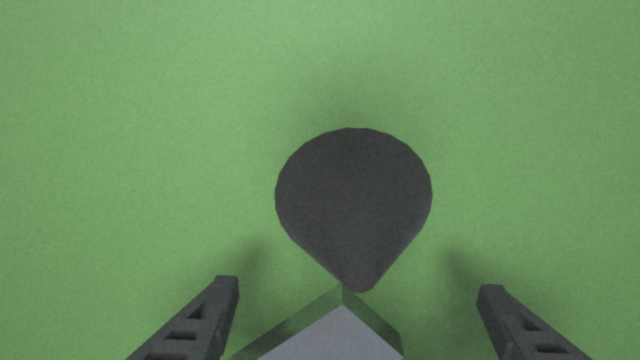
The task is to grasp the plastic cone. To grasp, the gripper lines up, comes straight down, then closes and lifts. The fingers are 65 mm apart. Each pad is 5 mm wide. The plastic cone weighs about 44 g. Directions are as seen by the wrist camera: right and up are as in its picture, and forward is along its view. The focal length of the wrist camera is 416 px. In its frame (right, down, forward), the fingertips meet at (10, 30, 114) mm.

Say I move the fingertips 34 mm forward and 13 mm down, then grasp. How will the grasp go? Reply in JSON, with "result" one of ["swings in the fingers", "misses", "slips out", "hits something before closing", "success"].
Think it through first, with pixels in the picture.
Open fingertips: (257, 299) and (441, 305)
Their height above the table: 25 mm
Way in: clear.
Between the pads: nothing. They close 9 mm to the side of it.
Answer: {"result": "misses"}
